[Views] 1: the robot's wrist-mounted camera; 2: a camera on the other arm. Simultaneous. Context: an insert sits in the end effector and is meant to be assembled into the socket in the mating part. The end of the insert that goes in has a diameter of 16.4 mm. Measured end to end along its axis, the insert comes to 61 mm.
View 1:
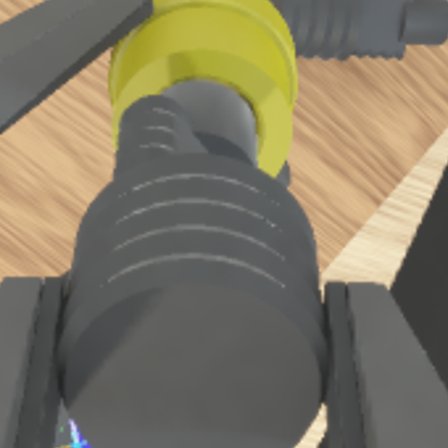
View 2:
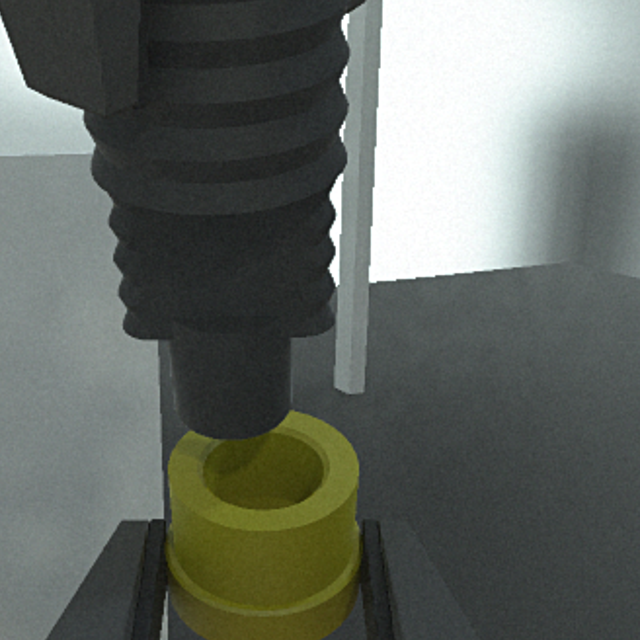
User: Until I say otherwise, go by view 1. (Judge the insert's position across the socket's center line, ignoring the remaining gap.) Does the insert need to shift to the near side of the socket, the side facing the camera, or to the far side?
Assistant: far

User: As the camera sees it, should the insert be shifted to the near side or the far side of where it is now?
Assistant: the far side

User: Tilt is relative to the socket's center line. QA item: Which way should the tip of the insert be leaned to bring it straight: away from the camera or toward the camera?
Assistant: The tip should be leaned 2° toward the camera.

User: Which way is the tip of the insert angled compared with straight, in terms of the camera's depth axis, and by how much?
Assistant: Away from the camera, 2°

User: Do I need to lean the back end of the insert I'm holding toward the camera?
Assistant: No.
